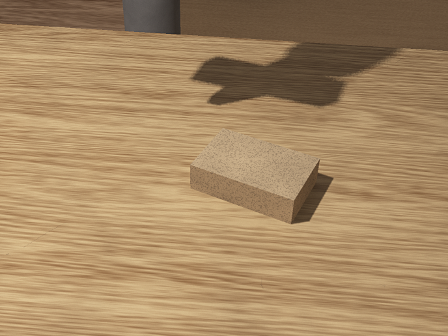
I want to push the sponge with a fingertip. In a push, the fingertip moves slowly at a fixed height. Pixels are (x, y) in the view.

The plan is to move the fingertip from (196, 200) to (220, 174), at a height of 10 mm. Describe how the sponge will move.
It slides, and turns clockwise by about 20° (seen from above).
